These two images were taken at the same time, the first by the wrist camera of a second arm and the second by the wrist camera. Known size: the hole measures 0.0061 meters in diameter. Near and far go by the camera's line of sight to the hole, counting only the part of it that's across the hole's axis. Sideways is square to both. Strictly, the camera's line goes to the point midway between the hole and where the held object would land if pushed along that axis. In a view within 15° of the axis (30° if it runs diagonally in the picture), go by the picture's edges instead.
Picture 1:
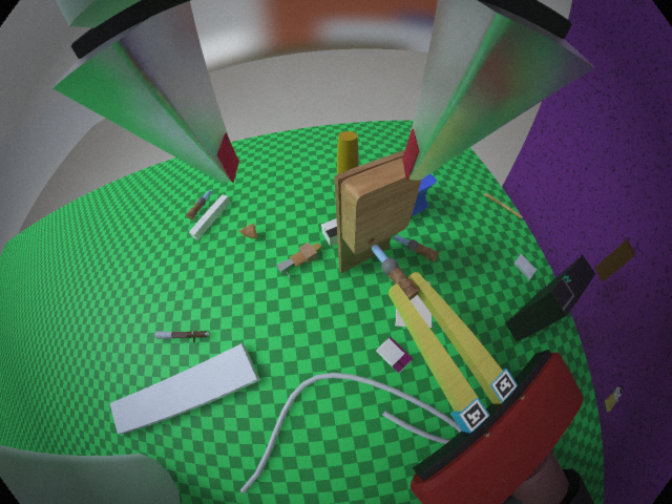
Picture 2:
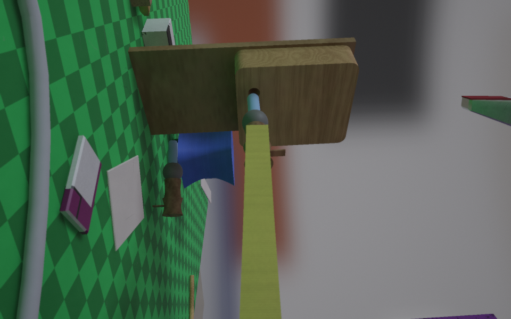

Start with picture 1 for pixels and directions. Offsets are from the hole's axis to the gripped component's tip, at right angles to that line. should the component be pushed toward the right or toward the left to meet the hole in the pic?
toward the right
